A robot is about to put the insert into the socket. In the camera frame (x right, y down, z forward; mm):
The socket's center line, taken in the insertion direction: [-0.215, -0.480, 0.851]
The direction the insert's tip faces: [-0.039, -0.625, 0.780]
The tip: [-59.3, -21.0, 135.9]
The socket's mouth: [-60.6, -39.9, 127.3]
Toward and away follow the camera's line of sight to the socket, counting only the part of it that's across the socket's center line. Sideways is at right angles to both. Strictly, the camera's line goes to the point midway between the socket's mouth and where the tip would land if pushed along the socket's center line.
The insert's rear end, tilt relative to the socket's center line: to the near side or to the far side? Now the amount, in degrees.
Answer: Far side, 14 degrees

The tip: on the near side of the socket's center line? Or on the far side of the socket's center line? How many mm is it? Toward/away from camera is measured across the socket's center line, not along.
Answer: Far side, 15.6 mm

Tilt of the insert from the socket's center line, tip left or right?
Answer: Right

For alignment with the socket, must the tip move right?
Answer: No
